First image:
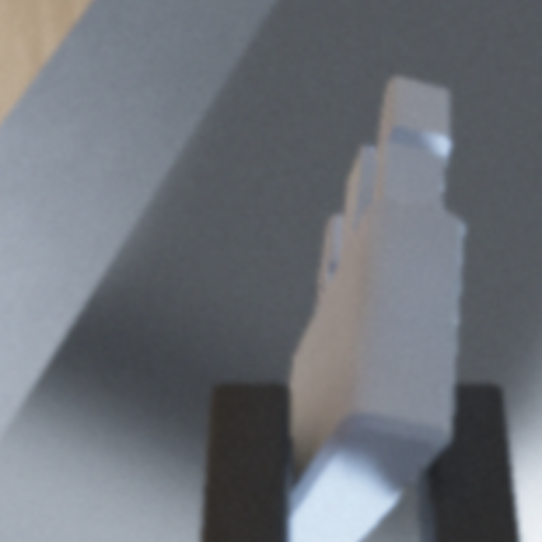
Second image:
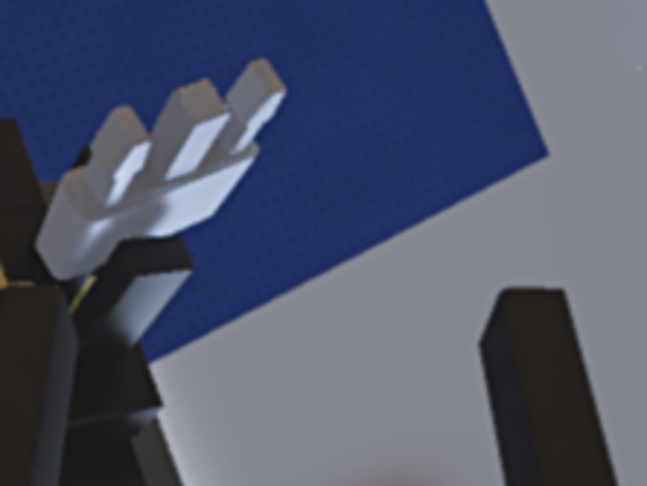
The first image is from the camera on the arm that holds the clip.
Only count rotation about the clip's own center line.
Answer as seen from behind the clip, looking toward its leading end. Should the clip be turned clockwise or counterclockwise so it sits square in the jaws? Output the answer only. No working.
Counterclockwise
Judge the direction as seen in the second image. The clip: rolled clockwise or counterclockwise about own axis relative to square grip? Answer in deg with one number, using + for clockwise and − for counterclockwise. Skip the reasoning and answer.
-13
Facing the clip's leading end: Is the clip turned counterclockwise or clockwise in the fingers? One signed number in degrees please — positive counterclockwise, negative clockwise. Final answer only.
13
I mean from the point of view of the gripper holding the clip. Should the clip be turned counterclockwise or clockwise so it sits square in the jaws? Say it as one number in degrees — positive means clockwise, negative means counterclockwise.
-13
